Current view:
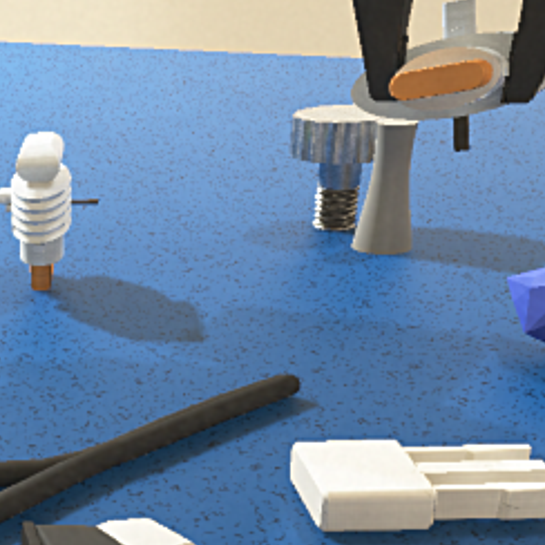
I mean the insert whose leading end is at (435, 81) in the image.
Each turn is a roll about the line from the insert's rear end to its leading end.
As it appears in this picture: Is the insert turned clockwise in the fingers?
No

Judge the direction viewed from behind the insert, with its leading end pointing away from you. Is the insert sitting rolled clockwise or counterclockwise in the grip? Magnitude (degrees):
10.8° clockwise

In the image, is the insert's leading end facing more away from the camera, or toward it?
Toward

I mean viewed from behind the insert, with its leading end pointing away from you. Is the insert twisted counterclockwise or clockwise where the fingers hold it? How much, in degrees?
10.8° clockwise
